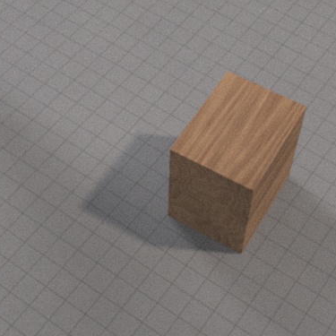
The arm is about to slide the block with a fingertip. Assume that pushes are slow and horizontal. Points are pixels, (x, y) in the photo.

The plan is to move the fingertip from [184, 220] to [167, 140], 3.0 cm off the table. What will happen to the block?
It slides, and turns clockwise by about 40° (seen from above).
